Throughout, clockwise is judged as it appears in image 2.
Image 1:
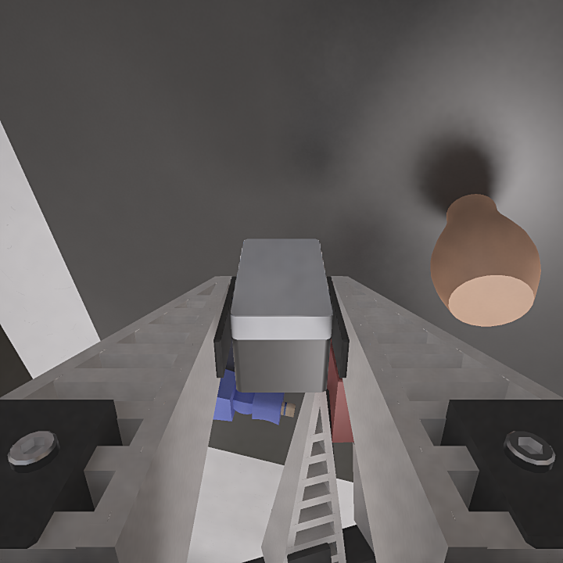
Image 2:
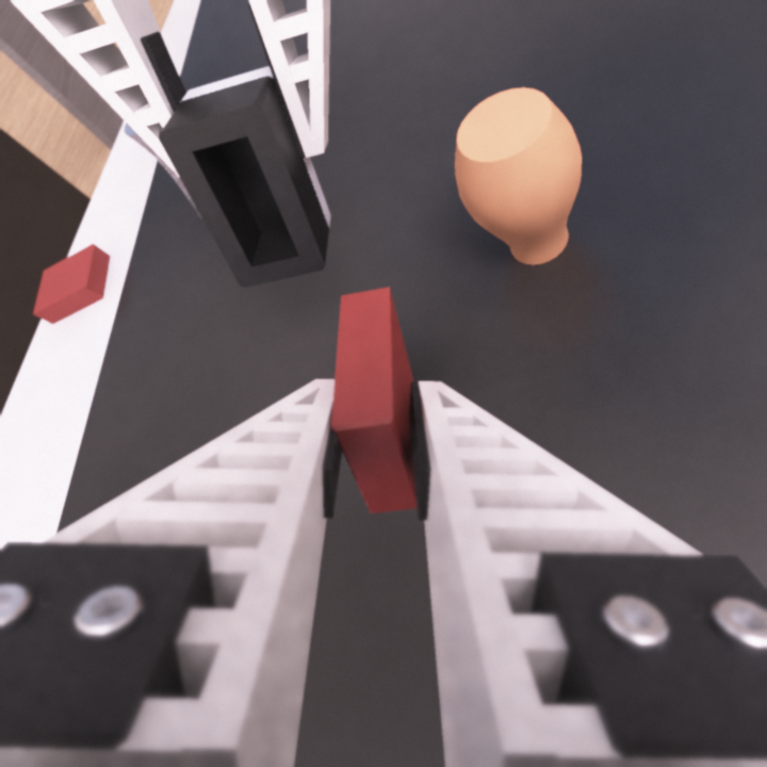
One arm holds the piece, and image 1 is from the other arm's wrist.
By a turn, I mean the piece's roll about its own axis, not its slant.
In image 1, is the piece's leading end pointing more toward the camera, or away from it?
Toward
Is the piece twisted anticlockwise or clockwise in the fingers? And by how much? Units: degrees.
Anticlockwise, 13 deg
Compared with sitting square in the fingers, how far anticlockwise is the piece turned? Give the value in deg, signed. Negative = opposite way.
+13
